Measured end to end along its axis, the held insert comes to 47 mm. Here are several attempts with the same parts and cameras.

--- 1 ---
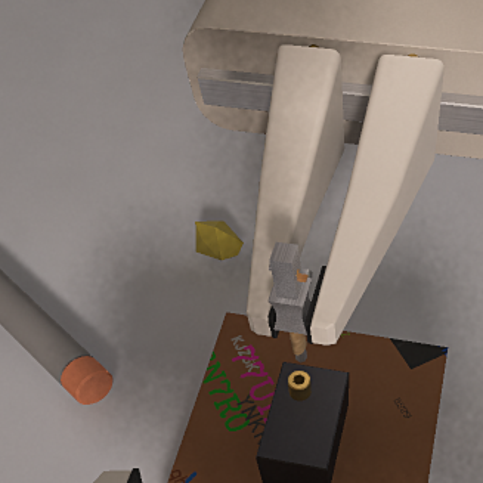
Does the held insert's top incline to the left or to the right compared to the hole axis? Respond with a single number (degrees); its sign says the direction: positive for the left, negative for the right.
2.3

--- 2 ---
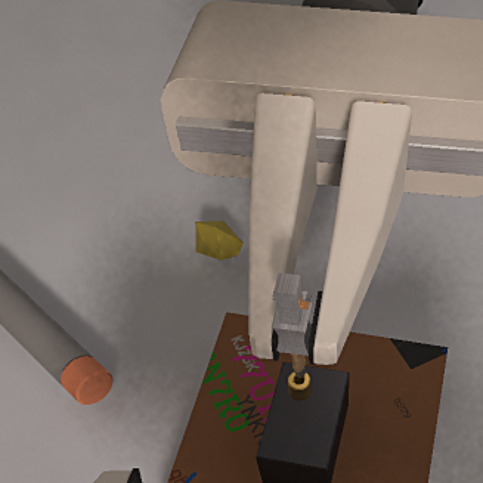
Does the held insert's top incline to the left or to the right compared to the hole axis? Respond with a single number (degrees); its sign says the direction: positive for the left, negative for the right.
1.4

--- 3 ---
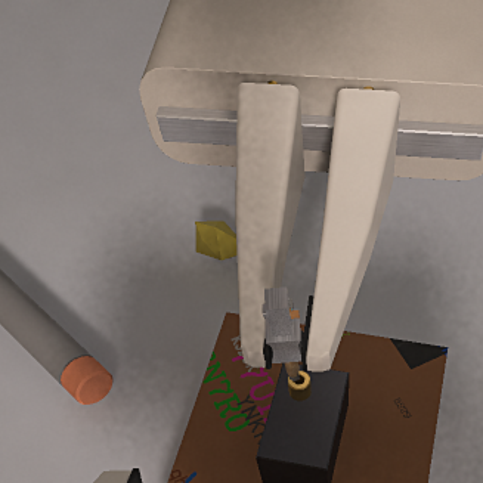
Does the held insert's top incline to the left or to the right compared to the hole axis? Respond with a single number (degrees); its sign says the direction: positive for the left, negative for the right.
3.0

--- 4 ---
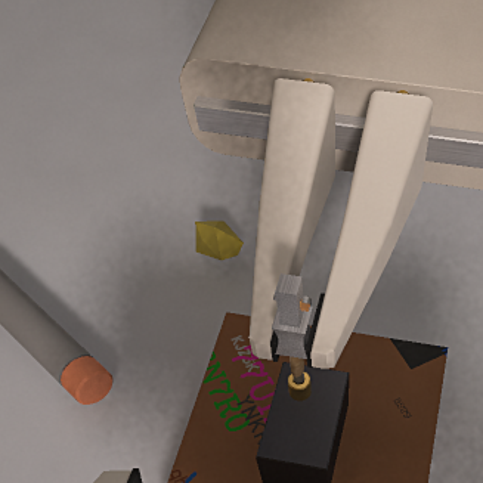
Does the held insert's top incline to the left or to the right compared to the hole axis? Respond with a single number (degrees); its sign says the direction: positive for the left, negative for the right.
0.0

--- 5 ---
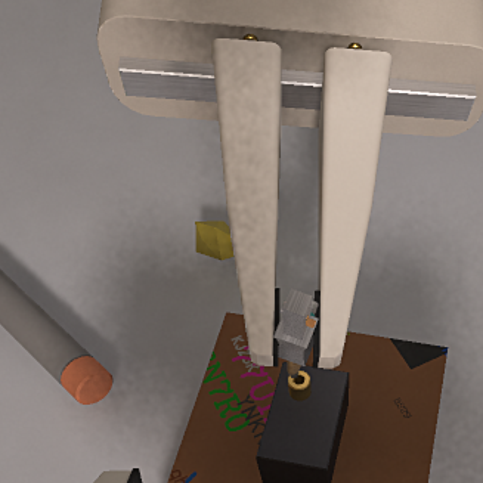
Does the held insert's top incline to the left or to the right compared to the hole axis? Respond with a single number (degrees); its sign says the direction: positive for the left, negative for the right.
-4.1

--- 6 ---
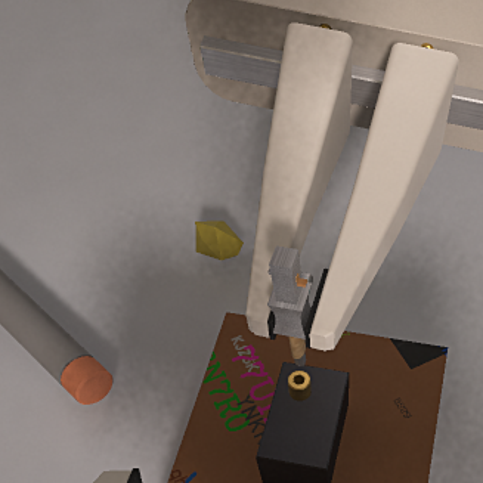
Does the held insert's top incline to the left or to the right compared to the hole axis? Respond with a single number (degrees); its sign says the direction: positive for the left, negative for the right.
2.0

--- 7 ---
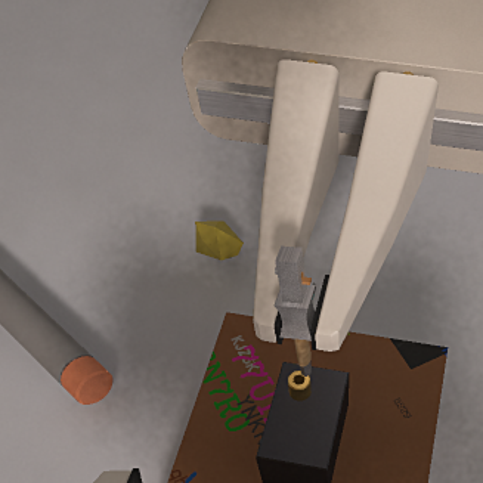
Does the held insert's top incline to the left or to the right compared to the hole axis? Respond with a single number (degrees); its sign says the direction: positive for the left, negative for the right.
2.4

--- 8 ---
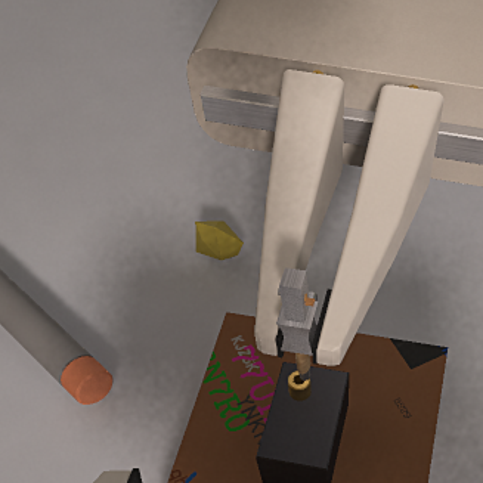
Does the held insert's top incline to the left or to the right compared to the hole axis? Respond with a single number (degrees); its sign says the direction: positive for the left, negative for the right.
1.1
